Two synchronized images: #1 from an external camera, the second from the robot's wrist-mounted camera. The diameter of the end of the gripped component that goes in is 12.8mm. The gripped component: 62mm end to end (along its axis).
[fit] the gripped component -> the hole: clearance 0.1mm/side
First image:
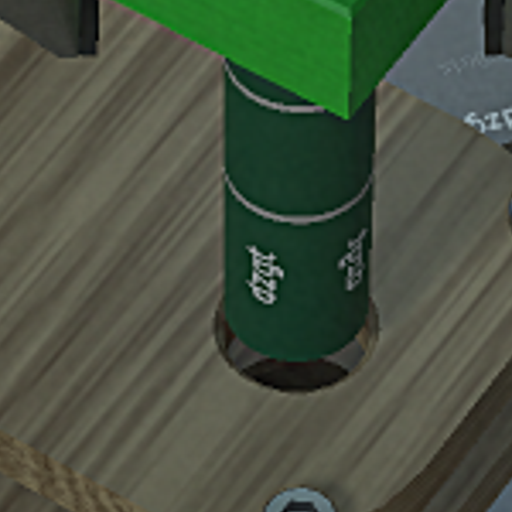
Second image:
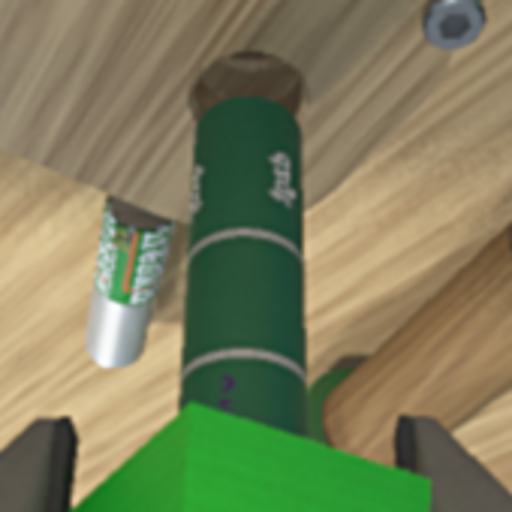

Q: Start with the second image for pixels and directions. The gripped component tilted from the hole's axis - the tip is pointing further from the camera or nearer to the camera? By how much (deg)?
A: 0 degrees
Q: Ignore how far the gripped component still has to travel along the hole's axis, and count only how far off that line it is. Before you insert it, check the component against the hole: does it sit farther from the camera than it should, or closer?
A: Farther
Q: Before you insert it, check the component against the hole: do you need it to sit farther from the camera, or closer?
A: Closer
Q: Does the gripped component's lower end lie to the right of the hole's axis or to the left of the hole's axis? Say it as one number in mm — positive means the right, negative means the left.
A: 0.0
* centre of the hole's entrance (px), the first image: [296, 326]
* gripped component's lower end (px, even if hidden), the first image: [296, 315]
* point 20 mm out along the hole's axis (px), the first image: [299, 187]
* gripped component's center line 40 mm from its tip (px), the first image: [301, 24]
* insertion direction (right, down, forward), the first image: [-0.01, 0.56, 0.83]
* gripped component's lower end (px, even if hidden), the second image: [248, 127]
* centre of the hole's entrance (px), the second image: [249, 101]
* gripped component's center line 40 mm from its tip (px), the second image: [242, 416]
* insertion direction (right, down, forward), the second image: [0.01, -0.85, 0.52]
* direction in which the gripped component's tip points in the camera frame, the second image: [0.01, -0.85, 0.52]
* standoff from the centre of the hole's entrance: 3.2 mm
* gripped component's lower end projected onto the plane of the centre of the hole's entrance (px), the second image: [248, 108]
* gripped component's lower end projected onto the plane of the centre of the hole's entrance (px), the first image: [295, 336]
